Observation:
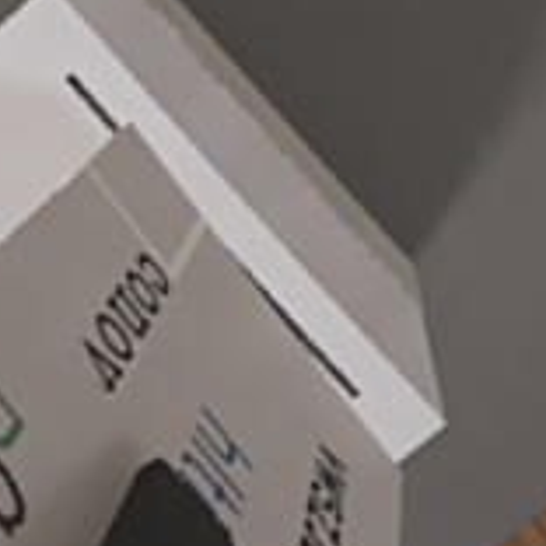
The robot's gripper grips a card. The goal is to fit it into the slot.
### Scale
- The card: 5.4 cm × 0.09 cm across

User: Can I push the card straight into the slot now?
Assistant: No. Tilt the card's tail end 4 deg to the right and 4 deg toward the top of the picture, pivoting on its tip. Roll it 5 deg anticlockwise, as seen from its tail end. Move the card 7.0 mm to the left and 5.8 mm toward the top of the picture. Then push it straight in.
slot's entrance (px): (214, 240)
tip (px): (266, 304)
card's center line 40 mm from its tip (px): (217, 450)
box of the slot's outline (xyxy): [70, 79, 355, 393]
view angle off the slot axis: 14 deg
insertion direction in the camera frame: [0.06, -0.03, 1.00]
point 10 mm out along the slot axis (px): (206, 259)
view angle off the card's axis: 21 deg

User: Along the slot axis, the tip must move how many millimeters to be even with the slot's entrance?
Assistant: Can't tell exactly from nearly end-on: roughly 0 to 13 mm. A look from the side would settle it.
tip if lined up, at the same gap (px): (207, 257)
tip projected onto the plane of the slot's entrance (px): (270, 285)
